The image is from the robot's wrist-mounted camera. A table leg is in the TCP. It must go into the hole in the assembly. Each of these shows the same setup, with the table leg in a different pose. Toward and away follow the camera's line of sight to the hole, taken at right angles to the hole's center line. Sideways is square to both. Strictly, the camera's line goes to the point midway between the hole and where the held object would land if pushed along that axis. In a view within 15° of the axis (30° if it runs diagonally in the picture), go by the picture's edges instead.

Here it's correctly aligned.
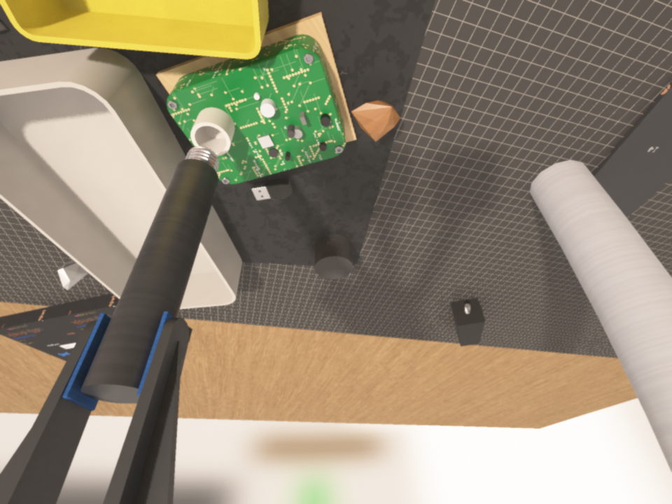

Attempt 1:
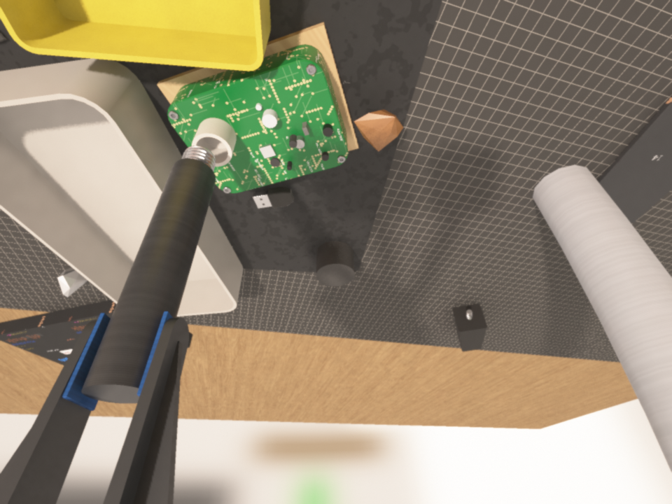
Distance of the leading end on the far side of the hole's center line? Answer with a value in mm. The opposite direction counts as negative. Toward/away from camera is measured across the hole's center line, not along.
-1.1
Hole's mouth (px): [212, 150]
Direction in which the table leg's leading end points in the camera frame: [-0.05, -0.78, 0.63]

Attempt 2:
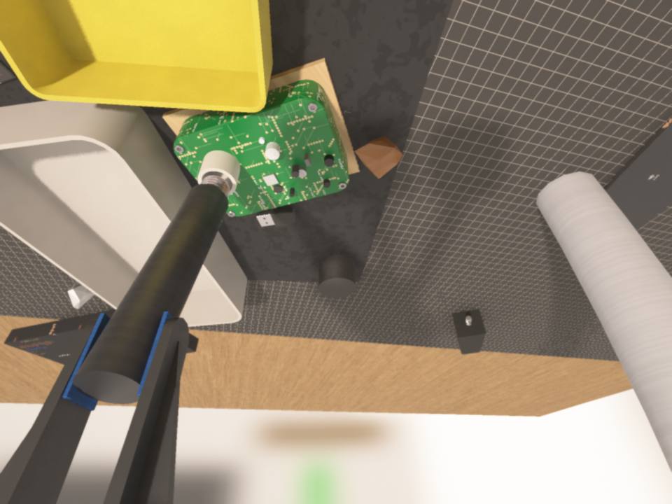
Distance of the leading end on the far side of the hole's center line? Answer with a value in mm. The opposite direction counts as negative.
0.0
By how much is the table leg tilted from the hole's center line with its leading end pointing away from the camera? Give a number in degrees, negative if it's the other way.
11.1
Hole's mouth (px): [217, 182]
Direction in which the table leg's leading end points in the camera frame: [-0.01, -0.64, 0.77]

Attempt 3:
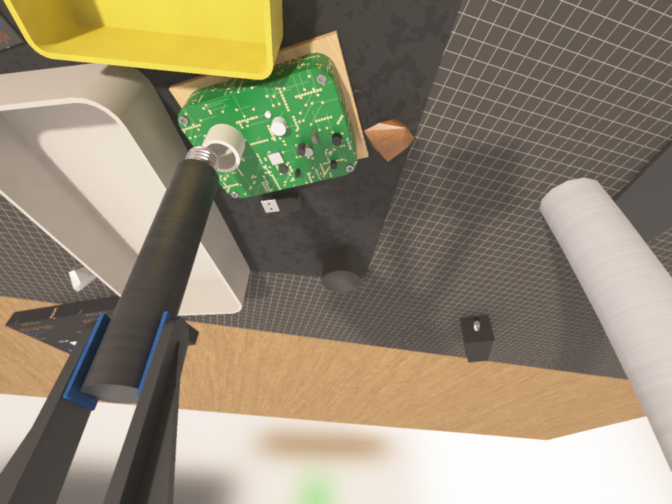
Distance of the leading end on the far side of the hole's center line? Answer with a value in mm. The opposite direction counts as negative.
-1.2
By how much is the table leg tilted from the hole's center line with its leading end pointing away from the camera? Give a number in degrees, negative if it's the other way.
1.7
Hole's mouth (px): [220, 156]
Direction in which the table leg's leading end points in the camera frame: [-0.03, -0.77, 0.63]
